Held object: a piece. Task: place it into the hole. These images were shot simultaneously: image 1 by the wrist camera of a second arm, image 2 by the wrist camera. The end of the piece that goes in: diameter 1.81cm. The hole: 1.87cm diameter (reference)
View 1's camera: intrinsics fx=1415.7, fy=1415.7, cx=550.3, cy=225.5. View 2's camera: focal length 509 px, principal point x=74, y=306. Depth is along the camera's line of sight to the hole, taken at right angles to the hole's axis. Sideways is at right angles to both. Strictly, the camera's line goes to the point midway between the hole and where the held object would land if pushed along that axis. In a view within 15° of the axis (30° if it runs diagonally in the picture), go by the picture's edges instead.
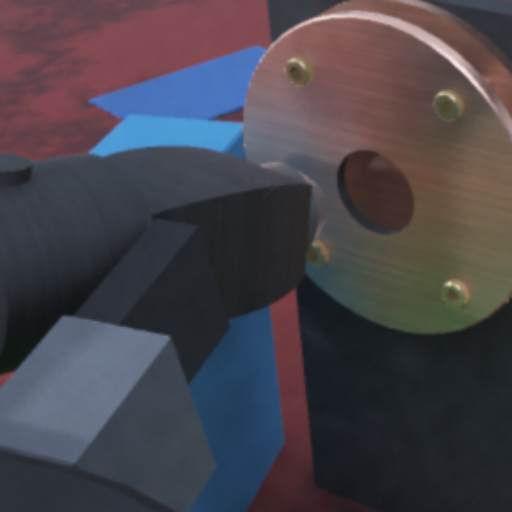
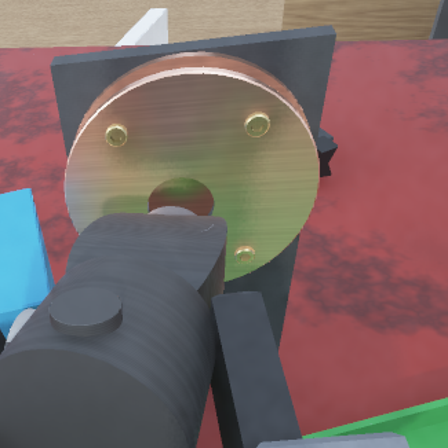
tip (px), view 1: x=307, y=206
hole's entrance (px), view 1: x=375, y=192
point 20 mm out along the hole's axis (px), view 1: x=314, y=235
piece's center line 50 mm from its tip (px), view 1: x=76, y=253
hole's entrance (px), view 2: x=180, y=206
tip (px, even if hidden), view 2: x=176, y=232
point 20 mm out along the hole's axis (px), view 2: x=179, y=250
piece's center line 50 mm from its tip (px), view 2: x=121, y=348
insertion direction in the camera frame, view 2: [0.16, -0.71, 0.69]
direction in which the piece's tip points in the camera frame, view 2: [0.35, -0.51, 0.78]
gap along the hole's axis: 20.9 mm
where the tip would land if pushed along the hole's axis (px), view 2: x=178, y=186
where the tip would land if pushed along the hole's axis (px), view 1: x=371, y=162
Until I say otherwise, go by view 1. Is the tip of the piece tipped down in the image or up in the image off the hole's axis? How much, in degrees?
down, 17°
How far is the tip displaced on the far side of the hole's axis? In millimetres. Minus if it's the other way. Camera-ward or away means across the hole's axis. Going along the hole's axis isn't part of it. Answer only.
-3.9
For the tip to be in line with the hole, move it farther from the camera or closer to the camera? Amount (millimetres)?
farther, 3.9 mm
